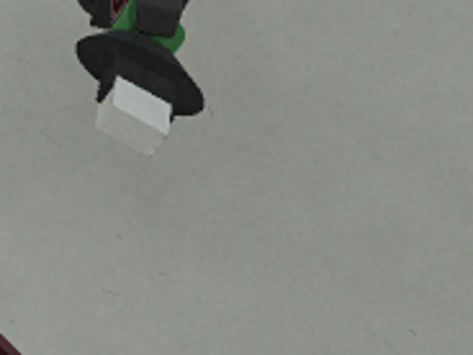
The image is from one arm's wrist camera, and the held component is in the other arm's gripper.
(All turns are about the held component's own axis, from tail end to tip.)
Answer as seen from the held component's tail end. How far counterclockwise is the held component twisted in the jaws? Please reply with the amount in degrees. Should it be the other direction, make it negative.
16.9
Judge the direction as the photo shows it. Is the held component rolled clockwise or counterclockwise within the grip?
Clockwise
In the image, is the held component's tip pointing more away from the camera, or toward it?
Toward
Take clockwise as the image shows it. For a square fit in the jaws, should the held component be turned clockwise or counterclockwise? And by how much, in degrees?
Counterclockwise, 16.9°
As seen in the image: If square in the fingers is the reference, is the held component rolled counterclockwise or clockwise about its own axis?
Clockwise
